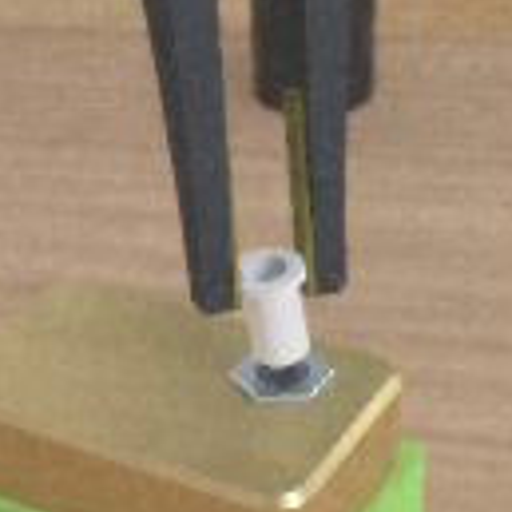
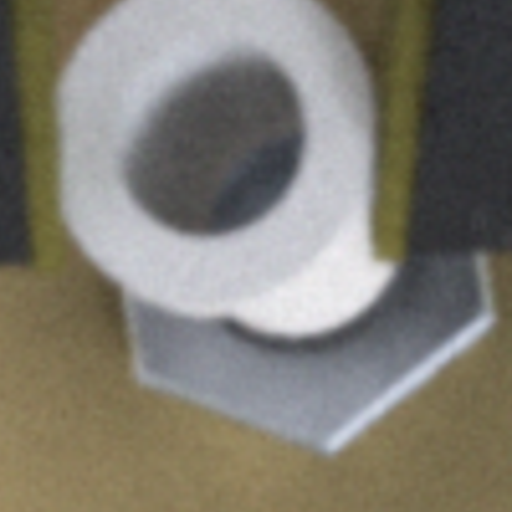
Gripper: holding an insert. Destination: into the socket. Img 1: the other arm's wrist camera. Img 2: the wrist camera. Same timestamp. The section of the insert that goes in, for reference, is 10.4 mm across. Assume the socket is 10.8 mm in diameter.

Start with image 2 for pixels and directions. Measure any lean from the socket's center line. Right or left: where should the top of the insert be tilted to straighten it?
right
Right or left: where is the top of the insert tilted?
left
